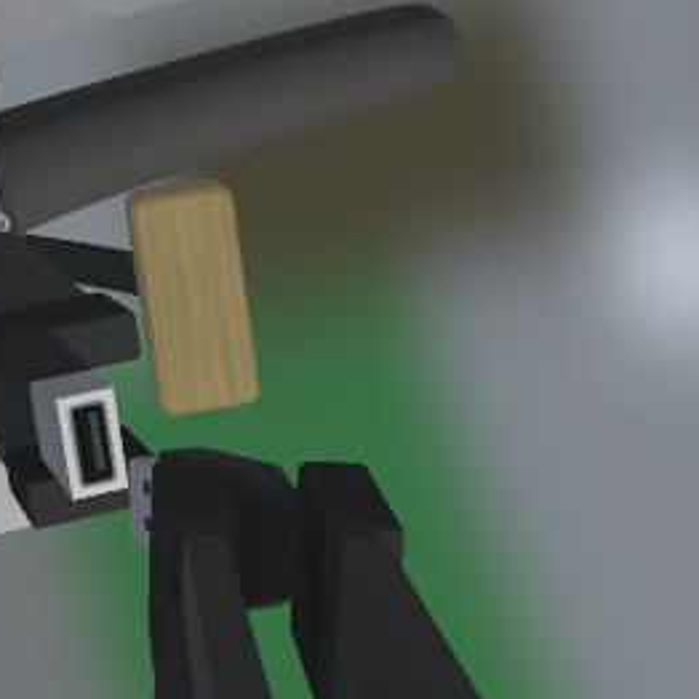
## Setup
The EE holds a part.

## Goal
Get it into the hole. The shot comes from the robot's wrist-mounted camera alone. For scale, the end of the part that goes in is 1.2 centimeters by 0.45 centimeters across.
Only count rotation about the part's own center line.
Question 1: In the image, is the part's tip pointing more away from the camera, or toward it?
Away
